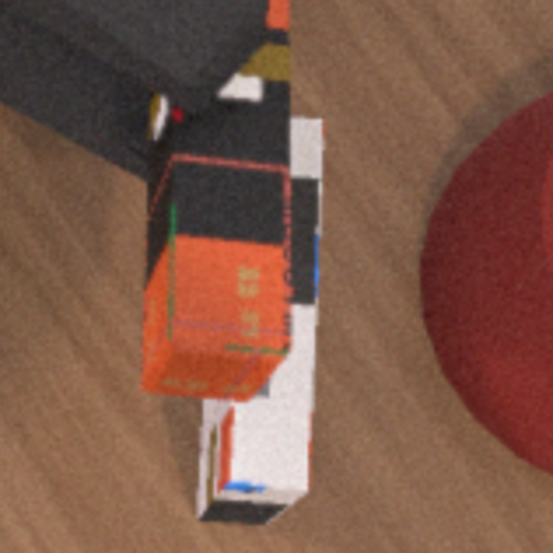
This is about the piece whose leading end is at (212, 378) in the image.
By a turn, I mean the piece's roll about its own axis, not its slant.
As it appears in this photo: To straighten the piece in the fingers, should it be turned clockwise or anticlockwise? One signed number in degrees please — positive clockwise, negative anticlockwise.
-17
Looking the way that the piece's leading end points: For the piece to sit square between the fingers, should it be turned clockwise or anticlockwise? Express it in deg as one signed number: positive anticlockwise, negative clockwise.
-17
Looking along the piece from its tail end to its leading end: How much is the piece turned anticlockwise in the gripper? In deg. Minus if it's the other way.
17
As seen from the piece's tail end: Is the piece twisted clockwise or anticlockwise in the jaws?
Anticlockwise
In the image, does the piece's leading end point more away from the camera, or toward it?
Toward
